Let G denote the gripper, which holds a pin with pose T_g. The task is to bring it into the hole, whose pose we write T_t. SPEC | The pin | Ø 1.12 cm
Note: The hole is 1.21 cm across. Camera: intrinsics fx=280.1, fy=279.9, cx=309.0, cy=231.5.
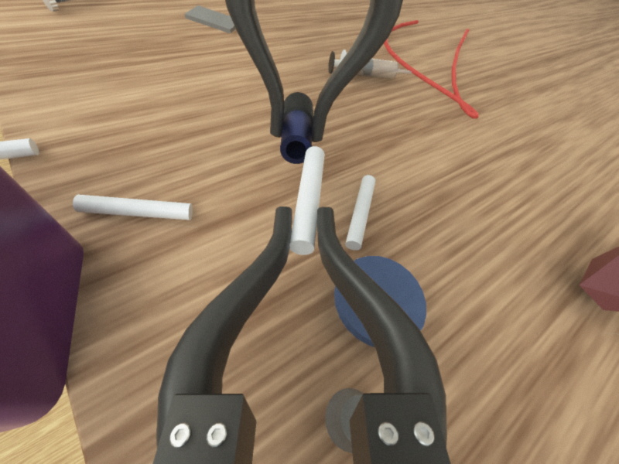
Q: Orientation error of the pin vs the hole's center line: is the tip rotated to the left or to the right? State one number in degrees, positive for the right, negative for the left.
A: +6

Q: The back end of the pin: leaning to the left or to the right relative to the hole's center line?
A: left

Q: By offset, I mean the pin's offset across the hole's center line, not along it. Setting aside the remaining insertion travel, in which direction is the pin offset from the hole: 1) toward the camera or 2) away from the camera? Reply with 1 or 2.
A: 2

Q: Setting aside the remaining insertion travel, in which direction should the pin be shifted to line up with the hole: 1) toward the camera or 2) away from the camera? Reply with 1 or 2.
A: 1

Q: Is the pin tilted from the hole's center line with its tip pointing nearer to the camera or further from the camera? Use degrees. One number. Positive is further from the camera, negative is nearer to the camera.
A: -5

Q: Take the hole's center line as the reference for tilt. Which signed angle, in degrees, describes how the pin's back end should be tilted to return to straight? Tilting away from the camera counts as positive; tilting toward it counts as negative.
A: -5°

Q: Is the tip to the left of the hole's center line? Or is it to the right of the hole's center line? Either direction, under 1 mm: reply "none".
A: right
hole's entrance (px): (296, 150)
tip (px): (315, 154)
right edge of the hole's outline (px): (306, 150)
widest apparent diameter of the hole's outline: 20 px
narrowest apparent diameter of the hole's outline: 18 px
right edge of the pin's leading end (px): (324, 155)
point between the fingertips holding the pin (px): (304, 213)
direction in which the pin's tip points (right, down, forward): [0.10, -0.78, 0.62]
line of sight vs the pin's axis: 36 degrees
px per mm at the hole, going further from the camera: 1.5
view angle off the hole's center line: 30 degrees
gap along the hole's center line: 1.8 mm
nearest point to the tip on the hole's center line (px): (295, 151)
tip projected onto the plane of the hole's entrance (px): (315, 153)
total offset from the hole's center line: 11.4 mm
